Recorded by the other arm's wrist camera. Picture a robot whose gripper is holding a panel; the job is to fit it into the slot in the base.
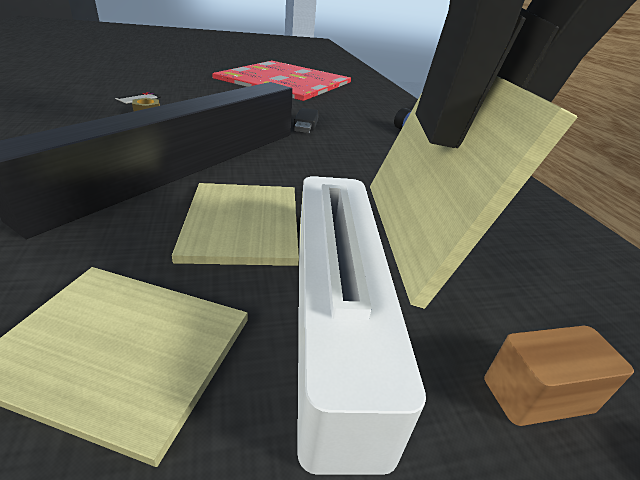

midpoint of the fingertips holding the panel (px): [461, 135]
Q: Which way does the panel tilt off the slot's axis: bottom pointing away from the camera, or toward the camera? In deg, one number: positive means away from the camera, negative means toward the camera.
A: -5
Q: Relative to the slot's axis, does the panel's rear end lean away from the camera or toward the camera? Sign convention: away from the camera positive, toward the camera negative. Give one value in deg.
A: 5
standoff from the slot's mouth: 5 mm
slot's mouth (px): [341, 232]
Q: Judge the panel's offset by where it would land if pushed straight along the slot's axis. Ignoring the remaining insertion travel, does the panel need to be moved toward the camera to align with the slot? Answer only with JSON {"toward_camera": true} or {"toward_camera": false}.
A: {"toward_camera": false}
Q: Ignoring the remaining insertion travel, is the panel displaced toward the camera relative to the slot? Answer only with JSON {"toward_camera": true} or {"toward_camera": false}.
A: {"toward_camera": true}
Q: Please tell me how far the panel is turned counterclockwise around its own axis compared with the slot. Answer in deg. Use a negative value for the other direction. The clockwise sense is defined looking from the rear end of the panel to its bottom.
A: 0
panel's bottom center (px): [391, 235]
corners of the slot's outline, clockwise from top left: [328, 187], [340, 188], [360, 301], [343, 301]
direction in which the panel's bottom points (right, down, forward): [-0.40, 0.76, 0.51]
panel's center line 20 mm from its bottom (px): [423, 183]
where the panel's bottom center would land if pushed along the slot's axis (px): [388, 246]
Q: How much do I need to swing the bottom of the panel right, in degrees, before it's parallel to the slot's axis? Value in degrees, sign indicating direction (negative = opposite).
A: 17
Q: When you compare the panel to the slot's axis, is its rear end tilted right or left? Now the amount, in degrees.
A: 17° right
